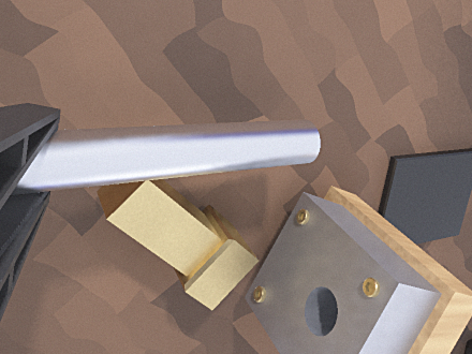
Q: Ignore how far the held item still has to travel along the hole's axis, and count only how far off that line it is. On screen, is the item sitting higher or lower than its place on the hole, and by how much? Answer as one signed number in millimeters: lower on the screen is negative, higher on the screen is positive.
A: +40 mm

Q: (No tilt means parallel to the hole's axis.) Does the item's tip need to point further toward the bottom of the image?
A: Yes
